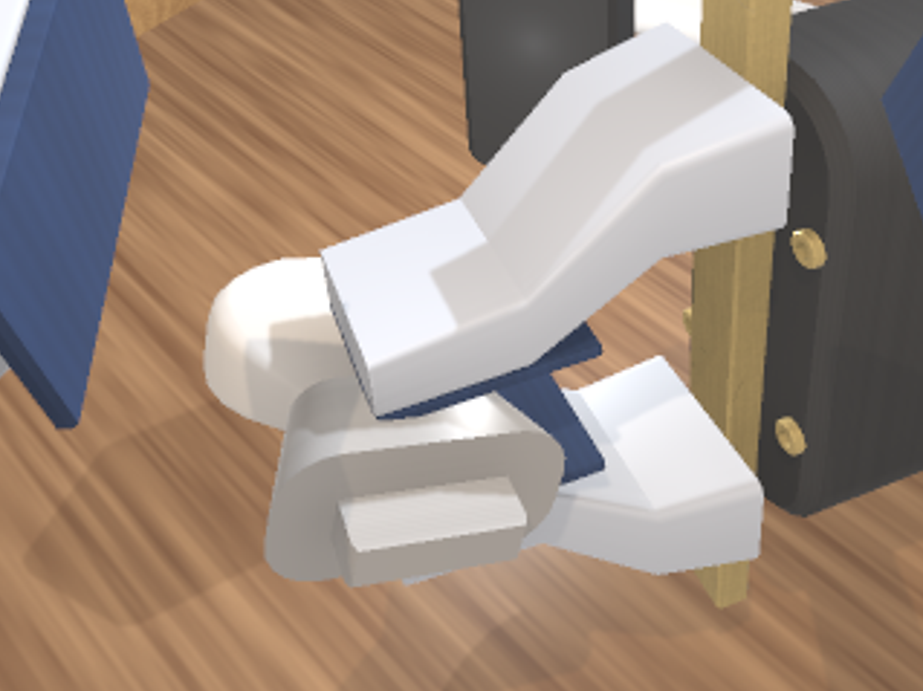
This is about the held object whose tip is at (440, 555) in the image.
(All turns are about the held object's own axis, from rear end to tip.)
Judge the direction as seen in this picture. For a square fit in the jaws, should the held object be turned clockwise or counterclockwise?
Counterclockwise
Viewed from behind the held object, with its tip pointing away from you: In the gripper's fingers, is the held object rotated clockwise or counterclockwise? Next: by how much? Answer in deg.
Counterclockwise, 16°
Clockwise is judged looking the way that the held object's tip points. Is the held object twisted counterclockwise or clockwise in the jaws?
Counterclockwise
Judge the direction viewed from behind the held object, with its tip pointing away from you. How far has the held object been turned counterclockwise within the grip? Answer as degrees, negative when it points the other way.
+16
